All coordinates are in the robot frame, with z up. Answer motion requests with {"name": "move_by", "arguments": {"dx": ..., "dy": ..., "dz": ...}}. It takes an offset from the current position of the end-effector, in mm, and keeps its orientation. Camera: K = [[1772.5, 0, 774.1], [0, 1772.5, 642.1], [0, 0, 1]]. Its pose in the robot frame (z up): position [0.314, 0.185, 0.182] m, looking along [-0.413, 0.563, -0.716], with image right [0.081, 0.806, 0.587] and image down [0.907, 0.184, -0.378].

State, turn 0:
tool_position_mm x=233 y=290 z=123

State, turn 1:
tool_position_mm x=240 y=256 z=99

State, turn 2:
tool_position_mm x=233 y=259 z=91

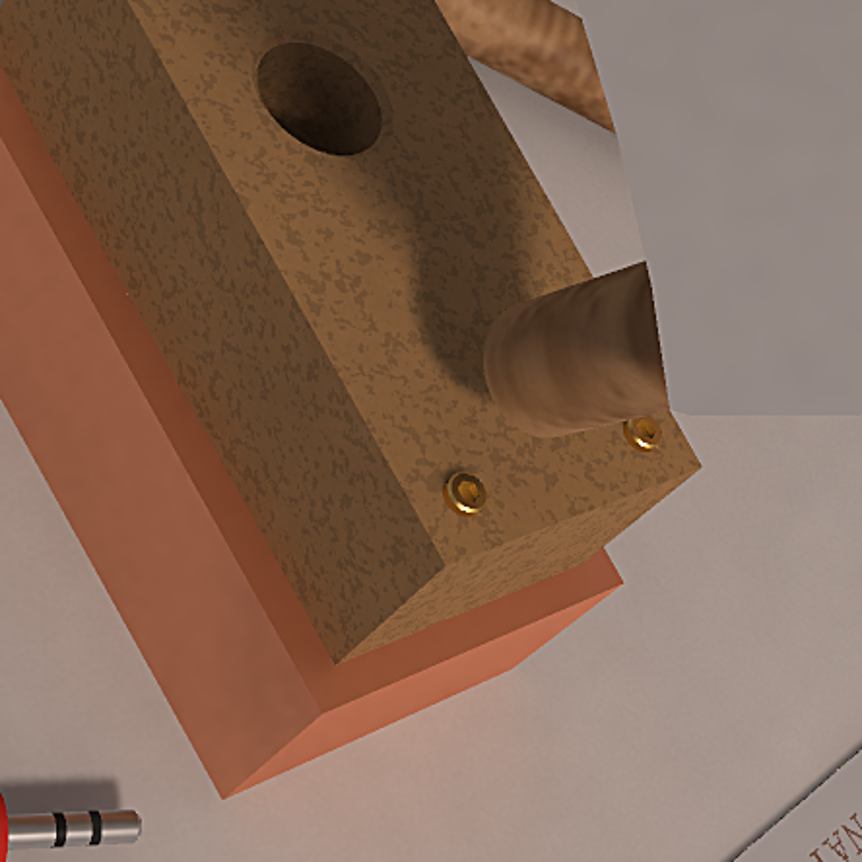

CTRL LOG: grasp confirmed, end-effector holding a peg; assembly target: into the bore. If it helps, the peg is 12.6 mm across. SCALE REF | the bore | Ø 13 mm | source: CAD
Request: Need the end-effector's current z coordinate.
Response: 91 mm
